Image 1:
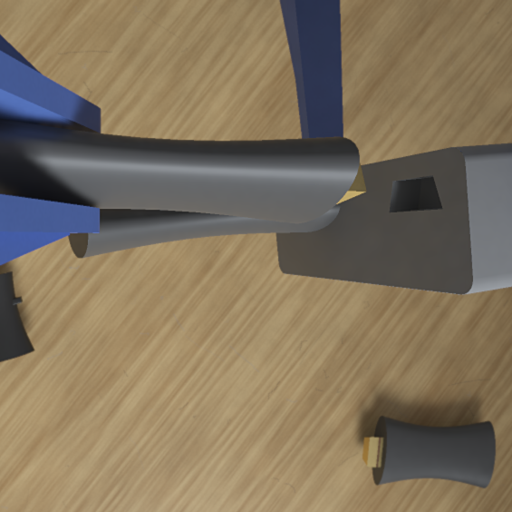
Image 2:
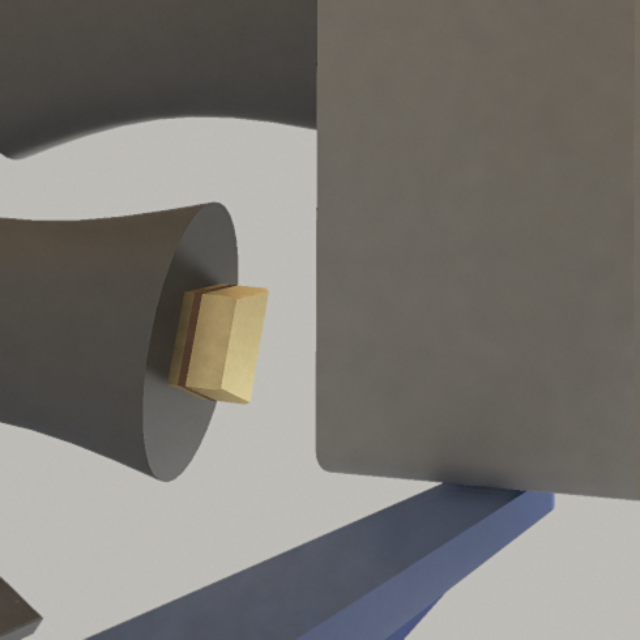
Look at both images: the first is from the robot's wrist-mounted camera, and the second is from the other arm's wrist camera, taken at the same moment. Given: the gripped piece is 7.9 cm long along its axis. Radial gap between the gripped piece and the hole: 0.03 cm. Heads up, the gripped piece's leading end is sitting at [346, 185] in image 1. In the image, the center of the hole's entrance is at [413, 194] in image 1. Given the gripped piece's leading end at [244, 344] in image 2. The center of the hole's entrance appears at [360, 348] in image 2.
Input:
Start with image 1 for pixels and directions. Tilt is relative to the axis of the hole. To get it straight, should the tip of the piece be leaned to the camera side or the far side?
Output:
Lean it 5° to the far side.

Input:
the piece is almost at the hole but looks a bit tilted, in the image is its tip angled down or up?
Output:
its tip is angled down.

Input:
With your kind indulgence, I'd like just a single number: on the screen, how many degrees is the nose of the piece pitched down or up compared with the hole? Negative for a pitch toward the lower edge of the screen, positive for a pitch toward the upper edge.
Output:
-7°

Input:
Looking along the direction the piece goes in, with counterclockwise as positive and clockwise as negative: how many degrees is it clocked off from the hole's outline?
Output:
9°

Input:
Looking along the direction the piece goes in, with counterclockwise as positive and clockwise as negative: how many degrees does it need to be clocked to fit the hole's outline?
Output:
-9°

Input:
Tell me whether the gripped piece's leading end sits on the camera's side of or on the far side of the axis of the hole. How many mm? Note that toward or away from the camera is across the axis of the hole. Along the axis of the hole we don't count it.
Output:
far side, 0.4 mm

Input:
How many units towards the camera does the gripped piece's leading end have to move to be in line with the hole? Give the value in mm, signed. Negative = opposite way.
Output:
0.4

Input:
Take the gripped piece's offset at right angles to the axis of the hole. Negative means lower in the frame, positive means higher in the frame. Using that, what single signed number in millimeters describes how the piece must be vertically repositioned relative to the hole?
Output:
-3.5 mm

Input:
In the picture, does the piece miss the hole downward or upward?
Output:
It misses upward in the picture.

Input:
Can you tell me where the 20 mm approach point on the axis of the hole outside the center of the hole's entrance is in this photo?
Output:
[337, 202]

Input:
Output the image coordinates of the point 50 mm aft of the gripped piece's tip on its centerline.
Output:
[118, 174]

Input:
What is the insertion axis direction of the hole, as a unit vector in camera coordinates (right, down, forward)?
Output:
[0.94, -0.12, 0.31]

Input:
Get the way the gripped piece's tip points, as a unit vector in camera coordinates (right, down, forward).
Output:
[0.97, 0.01, 0.24]

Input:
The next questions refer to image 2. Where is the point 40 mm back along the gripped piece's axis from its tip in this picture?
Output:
[15, 319]

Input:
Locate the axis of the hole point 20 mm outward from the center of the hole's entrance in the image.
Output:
[248, 344]

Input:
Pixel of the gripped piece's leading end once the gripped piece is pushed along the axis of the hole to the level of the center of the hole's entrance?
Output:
[343, 348]

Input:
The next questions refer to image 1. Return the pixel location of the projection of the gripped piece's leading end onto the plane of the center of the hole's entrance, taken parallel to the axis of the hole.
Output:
[410, 179]

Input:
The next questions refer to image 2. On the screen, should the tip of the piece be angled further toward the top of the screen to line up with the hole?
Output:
Yes

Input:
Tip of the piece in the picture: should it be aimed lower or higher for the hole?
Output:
higher
